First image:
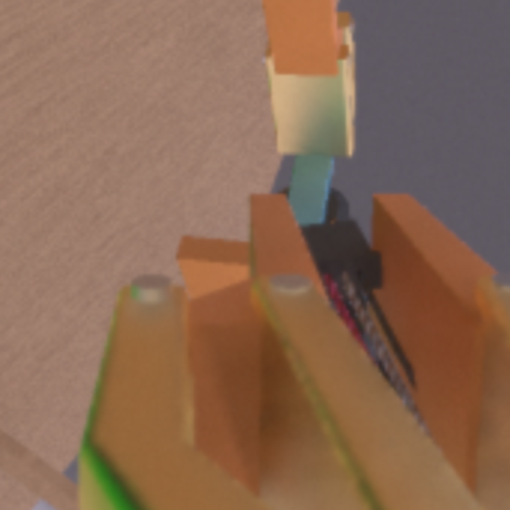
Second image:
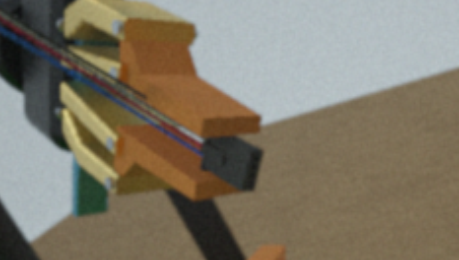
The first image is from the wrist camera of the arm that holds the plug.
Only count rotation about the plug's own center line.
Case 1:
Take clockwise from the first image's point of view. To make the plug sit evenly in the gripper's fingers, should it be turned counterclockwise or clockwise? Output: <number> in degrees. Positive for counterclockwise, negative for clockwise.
-8
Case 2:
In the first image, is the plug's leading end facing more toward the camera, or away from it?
Away
